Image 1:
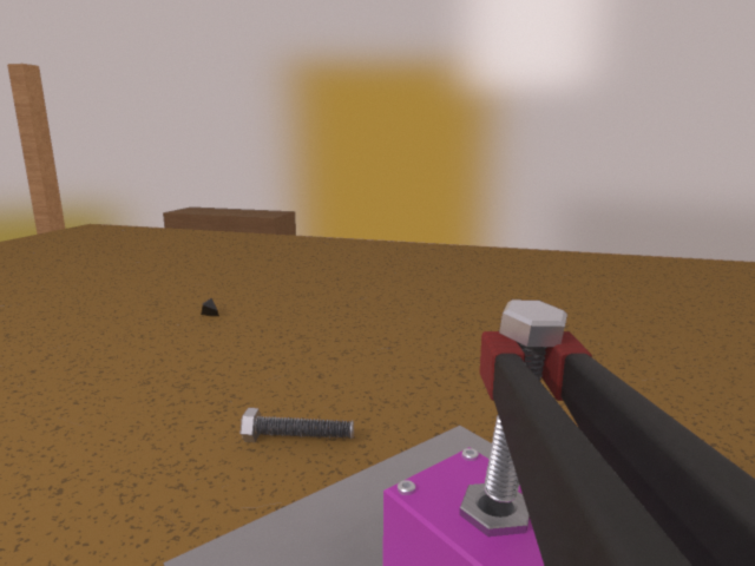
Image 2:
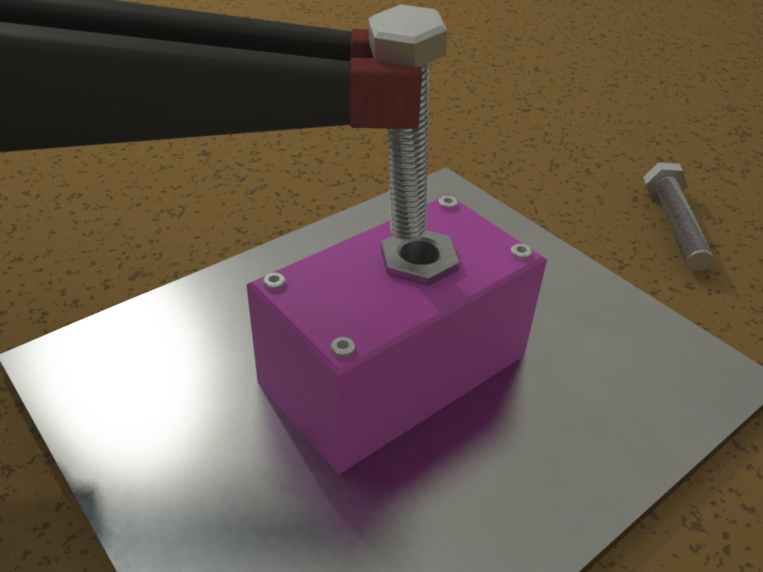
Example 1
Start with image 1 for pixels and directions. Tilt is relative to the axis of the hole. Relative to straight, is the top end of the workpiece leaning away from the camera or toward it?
It leans 3 degrees toward the camera.
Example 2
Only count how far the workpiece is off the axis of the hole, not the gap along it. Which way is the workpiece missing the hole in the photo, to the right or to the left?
It's missing it to the right.
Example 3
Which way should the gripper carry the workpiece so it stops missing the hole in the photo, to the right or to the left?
It should carry it to the left.
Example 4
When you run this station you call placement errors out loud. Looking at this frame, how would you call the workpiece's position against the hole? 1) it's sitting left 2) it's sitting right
2
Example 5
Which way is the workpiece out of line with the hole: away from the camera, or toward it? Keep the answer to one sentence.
It is out of line toward the camera.
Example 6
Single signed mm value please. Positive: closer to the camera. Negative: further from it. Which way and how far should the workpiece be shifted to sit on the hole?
-3.6
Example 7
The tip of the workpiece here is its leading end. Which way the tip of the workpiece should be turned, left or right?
It should be turned to the right.
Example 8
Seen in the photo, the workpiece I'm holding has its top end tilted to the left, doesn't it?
No
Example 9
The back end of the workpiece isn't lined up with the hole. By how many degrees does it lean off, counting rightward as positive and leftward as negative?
+5°
